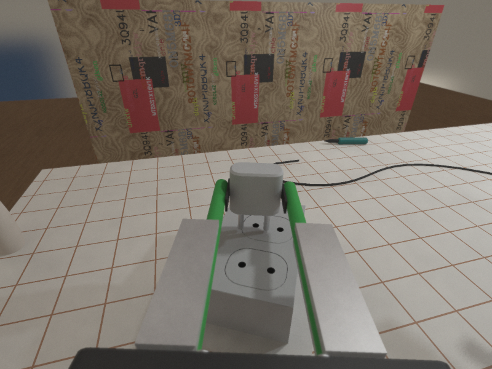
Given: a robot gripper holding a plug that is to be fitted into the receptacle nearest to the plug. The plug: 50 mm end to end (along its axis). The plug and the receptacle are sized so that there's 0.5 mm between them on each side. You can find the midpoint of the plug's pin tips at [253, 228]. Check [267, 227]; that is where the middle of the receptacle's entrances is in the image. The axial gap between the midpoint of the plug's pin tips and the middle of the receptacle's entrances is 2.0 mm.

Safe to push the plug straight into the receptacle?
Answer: No. Tilt the plug's top 3 deg to the near side, pivoting on its bottom. Roll it 13 deg clockwise, as seen from its top. Move the plug 10.9 mm right and 4.8 mm to the far side. Then push it straight in.
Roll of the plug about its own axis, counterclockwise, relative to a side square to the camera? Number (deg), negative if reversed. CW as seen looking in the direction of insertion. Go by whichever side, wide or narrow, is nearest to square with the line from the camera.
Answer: 2
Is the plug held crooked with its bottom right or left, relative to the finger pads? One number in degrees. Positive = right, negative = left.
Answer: 0
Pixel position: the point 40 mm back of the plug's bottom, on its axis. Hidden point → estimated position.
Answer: [255, 181]
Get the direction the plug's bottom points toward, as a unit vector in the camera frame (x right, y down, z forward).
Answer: [-0.03, 0.88, 0.47]
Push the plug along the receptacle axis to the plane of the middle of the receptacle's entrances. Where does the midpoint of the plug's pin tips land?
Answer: [253, 230]
